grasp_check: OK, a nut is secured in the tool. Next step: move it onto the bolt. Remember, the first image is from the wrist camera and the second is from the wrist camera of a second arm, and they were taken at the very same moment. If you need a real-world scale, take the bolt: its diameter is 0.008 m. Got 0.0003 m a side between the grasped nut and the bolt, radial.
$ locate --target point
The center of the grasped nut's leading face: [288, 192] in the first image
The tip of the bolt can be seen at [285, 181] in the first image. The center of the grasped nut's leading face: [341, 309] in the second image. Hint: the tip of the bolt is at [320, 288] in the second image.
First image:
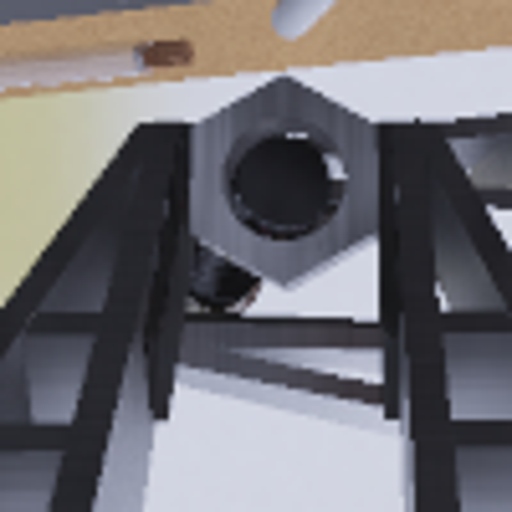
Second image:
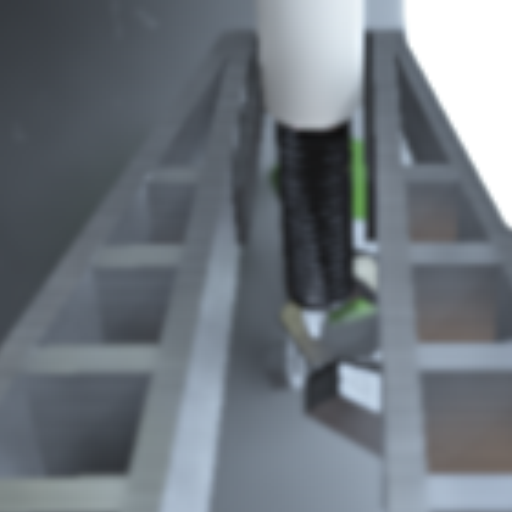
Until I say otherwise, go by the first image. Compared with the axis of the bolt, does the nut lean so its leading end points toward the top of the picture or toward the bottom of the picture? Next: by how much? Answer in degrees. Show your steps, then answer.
Leading end at [288, 192]
10 mm back along its center line: [282, 171]
If it were straight, that would be at [327, 146]
The difference has a component of 26.3 px toward the bottom of the picture
At about 14.08 px/mm, that's 26.3 / 14.08 = 1.9 mm
Its rear end leans asin(1.9 / 10) = 11° that way, so its leading end points toward the top of the picture
=> Up, 11°
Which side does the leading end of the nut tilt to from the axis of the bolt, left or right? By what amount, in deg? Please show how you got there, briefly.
Leading end at [288, 192]
10 mm back along its center line: [282, 171]
If it were straight, that would be at [327, 146]
The difference has a component of 42.8 px left
At about 14.53 px/mm, that's 42.8 / 14.53 = 2.9 mm
Its rear end leans asin(2.9 / 10) = 17° that way, so its leading end points right
=> Right, 17°
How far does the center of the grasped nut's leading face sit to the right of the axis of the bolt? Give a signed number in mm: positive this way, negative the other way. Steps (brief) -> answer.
Leading end at [288, 192], bolt at [285, 181]
Gap along the axis ≈ 4.0 mm
Pushed straight on, it lands at [274, 208]
Its miss has a component of 9.9 px left
Scale that way ≈ 12.86 px/mm
Offset = 9.9 / 12.86 = 0.8 mm
=> -0.8
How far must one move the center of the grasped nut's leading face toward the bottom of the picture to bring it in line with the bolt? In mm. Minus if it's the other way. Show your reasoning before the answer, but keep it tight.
Leading end at [288, 192], bolt at [285, 181]
Gap along the axis ≈ 4.0 mm
Pushed straight on, it lands at [274, 208]
Its miss has a component of 28.3 px toward the bottom of the picture
Scale that way ≈ 12.52 px/mm
Offset = 28.3 / 12.52 = 2.3 mm
=> -2.3
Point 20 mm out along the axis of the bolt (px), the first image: [366, 83]
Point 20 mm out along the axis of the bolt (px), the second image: [325, 410]
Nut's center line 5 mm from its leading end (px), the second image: [350, 328]
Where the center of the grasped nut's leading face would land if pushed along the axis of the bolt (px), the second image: [340, 283]
